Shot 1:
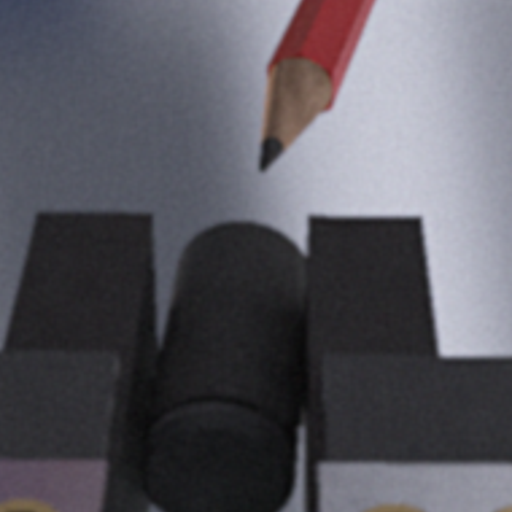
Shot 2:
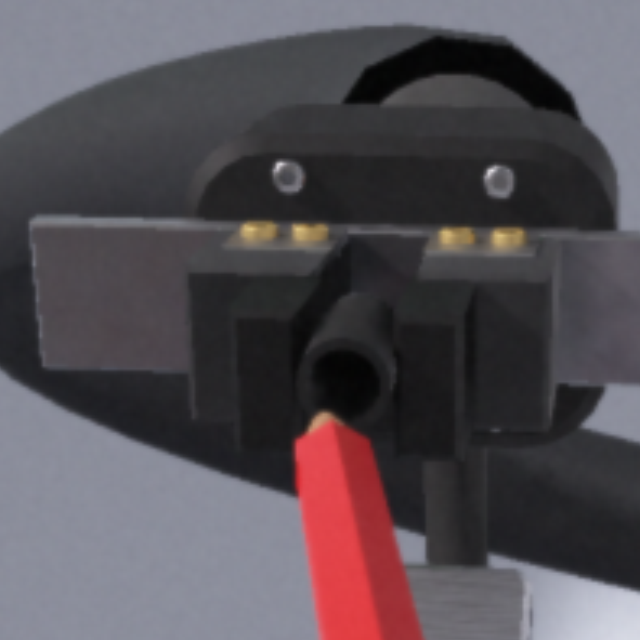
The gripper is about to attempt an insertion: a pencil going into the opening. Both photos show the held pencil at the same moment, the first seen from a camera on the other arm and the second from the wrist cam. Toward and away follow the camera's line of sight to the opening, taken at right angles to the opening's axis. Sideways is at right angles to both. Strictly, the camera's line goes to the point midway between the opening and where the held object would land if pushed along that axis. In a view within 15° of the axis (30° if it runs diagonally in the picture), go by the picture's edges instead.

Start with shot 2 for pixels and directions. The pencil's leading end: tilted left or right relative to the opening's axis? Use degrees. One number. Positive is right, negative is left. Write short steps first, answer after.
Leading end at x=322, y=413
50 mm back along its center line: x=352, y=552
If it were straight, that would be at x=270, y=552
The difference has a component of 76.5 px right
At about 10.48 px/mm, that's 76.5 / 10.48 = 7.3 mm
Its tail end leans asin(7.3 / 50) = 8° that way, so its leading end points left
=> -8
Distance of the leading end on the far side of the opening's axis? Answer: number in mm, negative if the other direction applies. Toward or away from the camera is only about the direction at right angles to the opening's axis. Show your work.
Shot 2: leading end at x=322, y=413, opening at x=343, y=385
Shot 1: leading end at x=262, y=169, opening at x=243, y=278
Let g be the gap along the axis, d the offset away from shot 2's camera, and s the offset to the right in shot 2
s ≈ -1.3 mm
In shot 2 it looks 3.9 mm out along the axis: 0.27 g + 0.96 d + 0.01 s = 3.9
In shot 1 it looks 12.0 mm out along the axis: 0.56 g + 0.74 d + 0.38 s = 12.0
Solving: g = 26.9 mm, d = -3.5 mm
=> -3.5
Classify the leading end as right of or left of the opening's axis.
left
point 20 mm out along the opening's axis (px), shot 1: x=258, y=171
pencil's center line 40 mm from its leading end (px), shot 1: x=331, y=17
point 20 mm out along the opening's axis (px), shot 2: x=329, y=426
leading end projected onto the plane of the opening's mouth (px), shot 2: x=343, y=359
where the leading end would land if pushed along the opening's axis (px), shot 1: x=243, y=309
